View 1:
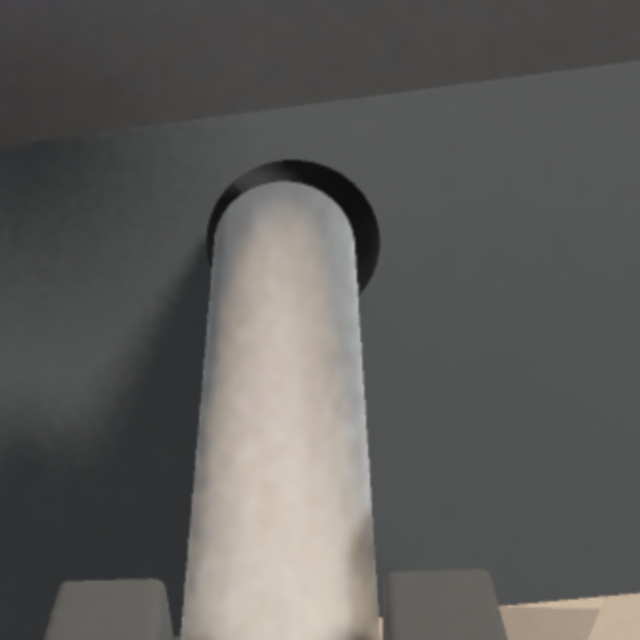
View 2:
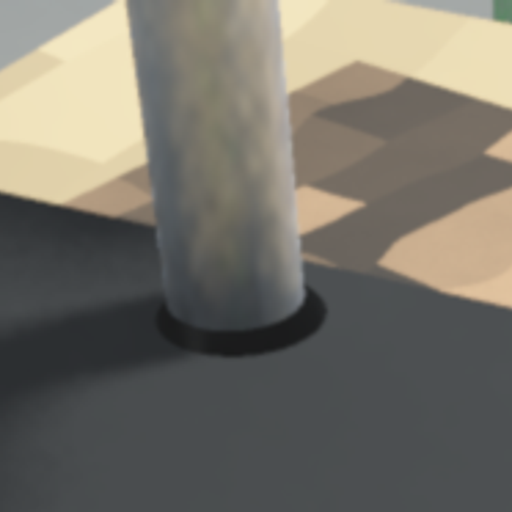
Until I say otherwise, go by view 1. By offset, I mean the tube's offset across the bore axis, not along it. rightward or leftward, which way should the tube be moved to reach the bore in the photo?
rightward
